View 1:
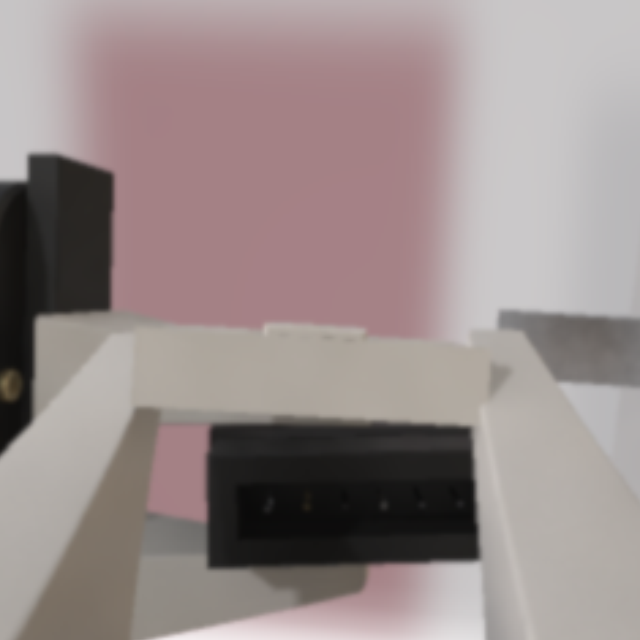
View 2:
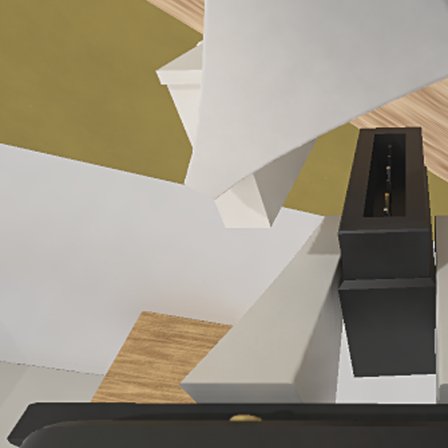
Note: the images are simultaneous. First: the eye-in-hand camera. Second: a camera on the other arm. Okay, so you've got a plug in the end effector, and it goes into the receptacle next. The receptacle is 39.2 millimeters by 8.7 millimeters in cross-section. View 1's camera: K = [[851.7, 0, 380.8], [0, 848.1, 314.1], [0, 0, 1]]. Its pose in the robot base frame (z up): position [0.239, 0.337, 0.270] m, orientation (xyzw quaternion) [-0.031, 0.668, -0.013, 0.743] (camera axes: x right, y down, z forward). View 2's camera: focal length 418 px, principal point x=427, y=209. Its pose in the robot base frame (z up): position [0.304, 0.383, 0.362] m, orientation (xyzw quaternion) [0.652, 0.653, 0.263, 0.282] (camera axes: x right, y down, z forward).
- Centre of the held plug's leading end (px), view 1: x=319, y=361
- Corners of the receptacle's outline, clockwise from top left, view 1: x=235, y=483, x=491, y=477, x=491, y=533, x=236, y=540
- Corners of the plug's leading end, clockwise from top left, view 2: x=288, y=134, x=321, y=133, x=271, y=228, x=226, y=229
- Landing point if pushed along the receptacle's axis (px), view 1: x=319, y=359
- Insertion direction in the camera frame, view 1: [-0.06, -0.03, 1.00]
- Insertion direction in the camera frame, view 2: [0.00, 0.82, 0.58]
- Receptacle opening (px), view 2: x=387, y=168
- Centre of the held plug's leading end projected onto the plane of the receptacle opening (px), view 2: x=284, y=186

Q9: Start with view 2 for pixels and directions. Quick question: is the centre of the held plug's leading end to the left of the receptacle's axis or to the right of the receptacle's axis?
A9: Left
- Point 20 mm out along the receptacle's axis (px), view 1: x=372, y=548

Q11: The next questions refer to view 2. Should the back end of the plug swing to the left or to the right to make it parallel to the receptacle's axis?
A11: Right

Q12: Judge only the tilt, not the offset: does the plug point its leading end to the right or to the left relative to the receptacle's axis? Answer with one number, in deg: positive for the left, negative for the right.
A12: -1.8
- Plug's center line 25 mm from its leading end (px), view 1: x=313, y=374

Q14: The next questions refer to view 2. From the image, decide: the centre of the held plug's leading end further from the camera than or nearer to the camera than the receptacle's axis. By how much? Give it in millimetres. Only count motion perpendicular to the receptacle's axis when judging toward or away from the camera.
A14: Nearer, 1.8 mm

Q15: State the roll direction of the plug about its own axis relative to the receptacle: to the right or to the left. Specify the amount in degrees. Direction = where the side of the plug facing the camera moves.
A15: Left, 4.2°

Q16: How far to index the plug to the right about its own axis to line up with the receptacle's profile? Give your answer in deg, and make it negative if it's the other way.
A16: +4.2
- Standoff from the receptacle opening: 3.3 mm
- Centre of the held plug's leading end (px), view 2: x=281, y=173

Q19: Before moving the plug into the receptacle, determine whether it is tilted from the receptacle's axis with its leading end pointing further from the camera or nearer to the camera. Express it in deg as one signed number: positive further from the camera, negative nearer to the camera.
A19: +0.7
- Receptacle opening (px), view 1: x=365, y=508

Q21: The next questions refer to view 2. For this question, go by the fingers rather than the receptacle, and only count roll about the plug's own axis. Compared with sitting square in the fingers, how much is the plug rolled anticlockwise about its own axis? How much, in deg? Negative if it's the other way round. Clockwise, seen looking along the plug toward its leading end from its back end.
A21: -4.1
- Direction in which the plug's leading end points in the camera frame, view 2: [0.03, 0.80, 0.59]
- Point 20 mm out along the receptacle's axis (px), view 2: x=382, y=87
